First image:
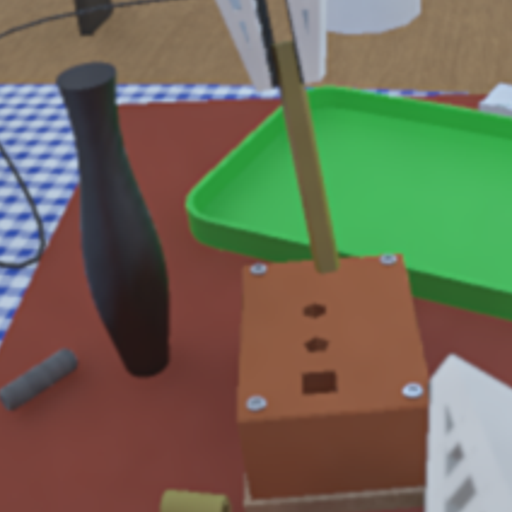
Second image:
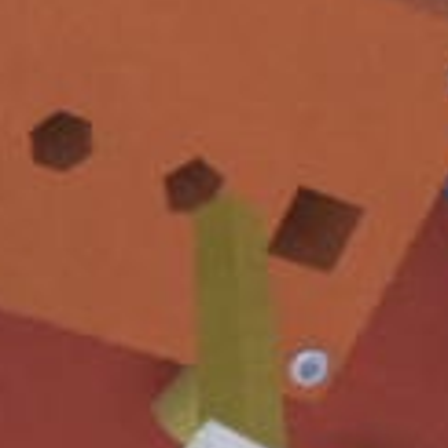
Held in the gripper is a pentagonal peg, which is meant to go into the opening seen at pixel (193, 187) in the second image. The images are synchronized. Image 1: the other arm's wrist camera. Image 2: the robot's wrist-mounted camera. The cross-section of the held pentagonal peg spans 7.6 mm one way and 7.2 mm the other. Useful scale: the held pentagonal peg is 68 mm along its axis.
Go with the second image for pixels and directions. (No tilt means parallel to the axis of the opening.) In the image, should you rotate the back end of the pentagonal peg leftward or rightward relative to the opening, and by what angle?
Rightward, 15°

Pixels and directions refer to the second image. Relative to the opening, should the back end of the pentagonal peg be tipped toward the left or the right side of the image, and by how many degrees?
Toward the right side, 15 degrees

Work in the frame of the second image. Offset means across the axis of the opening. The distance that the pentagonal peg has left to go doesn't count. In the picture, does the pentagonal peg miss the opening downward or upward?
It misses upward in the picture.

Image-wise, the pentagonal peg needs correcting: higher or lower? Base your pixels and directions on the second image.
Lower

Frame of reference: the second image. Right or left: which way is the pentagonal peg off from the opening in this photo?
It's off to the left.

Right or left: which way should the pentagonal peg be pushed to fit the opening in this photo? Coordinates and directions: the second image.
It should be pushed to the right.

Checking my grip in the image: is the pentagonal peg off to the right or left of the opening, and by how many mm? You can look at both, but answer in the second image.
Left, 2.6 mm
